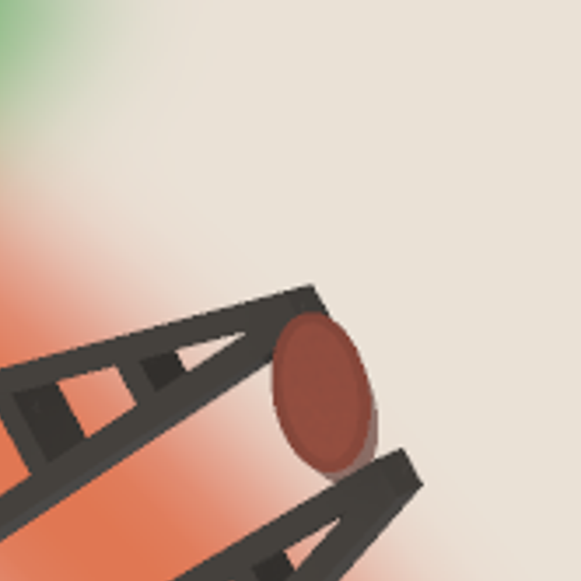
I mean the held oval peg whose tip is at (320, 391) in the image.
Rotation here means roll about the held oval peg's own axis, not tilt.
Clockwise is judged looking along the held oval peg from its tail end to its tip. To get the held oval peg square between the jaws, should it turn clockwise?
yes

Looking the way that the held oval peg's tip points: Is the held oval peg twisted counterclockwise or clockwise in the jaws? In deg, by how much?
counterclockwise, 18°
